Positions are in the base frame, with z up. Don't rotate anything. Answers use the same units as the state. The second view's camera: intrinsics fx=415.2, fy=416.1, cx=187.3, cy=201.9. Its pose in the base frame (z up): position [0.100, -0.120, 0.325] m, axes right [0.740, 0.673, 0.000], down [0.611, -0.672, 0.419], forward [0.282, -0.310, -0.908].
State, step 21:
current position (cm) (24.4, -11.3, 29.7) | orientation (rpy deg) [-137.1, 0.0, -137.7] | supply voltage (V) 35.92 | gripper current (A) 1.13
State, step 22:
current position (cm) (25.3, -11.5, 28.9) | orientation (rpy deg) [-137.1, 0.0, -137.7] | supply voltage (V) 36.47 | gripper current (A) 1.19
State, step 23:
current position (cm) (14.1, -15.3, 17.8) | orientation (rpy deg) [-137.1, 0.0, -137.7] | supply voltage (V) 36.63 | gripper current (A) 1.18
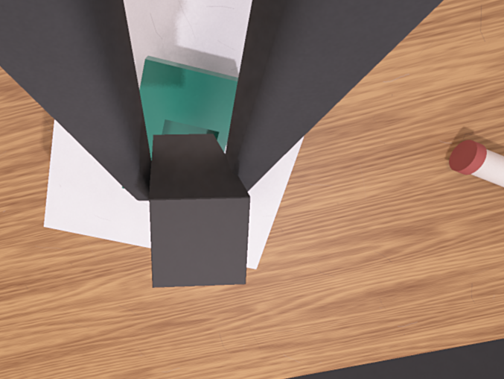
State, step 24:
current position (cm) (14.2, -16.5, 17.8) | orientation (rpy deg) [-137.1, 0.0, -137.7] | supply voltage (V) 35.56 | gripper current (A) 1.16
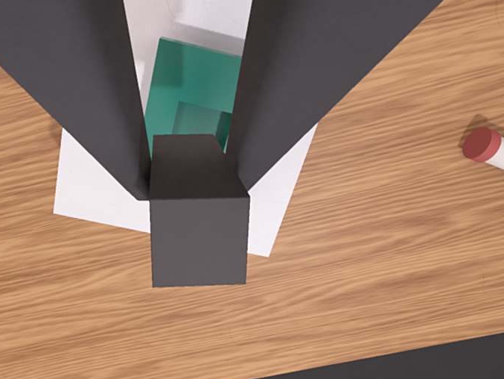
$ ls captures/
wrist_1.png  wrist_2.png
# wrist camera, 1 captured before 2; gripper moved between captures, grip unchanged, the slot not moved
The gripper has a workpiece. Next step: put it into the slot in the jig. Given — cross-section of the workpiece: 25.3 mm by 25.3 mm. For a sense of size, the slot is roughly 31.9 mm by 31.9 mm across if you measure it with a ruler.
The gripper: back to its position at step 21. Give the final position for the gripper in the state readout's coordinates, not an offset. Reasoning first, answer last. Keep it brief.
Now at (14.2, -16.5, 17.8)
Move by (10.2, 5.2, 11.9)
x: 14.2 + 10.2 = 24.4
y: -16.5 + 5.2 = -11.3
z: 17.8 + 11.9 = 29.7
Final answer: (24.4, -11.3, 29.7)

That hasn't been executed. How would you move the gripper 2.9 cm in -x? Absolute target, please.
(11.3, -16.5, 17.8)

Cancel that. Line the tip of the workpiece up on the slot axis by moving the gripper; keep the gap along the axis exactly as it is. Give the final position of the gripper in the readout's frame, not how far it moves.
(15.2, -16.3, 17.8)

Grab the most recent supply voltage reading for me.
35.56 V
